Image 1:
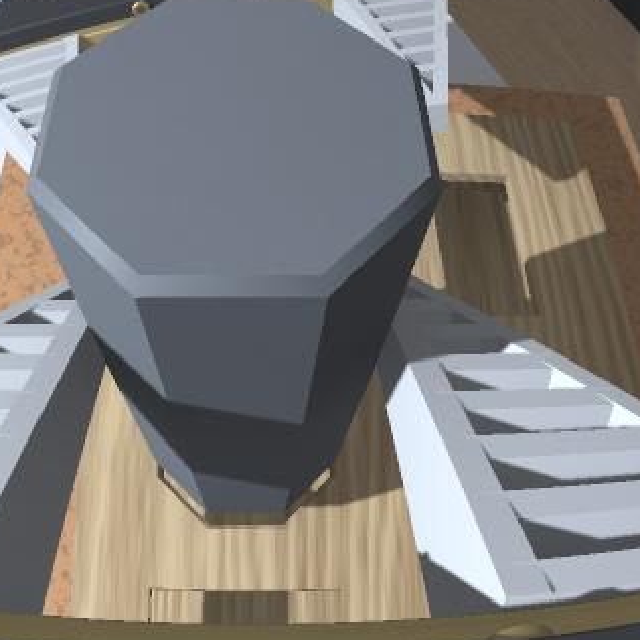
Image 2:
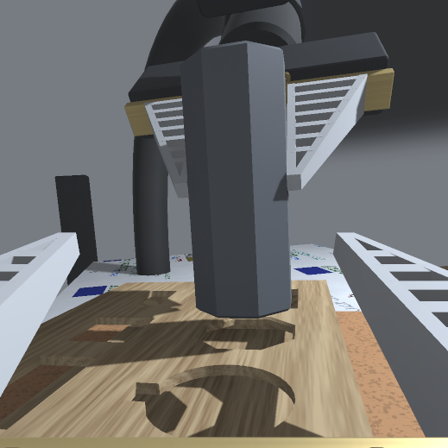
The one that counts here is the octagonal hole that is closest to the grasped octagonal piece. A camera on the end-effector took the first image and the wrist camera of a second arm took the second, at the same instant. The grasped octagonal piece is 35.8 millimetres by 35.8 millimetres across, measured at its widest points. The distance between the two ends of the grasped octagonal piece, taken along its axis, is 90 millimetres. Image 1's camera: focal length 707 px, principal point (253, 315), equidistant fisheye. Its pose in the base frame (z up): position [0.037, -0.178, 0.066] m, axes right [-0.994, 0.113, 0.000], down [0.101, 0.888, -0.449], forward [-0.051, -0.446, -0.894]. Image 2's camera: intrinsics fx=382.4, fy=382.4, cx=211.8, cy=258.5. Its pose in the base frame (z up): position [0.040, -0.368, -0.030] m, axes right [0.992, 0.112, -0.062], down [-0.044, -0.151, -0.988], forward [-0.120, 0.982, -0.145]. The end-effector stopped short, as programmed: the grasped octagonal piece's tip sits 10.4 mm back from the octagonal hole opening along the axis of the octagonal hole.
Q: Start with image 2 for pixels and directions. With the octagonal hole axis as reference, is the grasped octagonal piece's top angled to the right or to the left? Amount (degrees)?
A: 0 deg
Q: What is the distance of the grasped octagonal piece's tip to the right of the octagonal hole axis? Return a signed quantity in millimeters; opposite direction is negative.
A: 0
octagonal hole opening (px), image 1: (246, 441)
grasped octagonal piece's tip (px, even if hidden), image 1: (245, 427)
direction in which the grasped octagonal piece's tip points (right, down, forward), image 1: [0.00, 0.45, 0.89]
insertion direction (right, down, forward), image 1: [0.00, 0.45, 0.89]
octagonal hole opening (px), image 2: (246, 330)
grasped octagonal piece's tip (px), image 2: (244, 305)
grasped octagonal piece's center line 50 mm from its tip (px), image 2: (238, 176)
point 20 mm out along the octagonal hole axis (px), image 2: (243, 281)
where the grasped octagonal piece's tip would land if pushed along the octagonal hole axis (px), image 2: (246, 330)
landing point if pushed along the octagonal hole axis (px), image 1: (246, 441)
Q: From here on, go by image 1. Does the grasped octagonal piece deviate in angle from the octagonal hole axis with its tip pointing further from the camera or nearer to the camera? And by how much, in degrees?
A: 0 deg
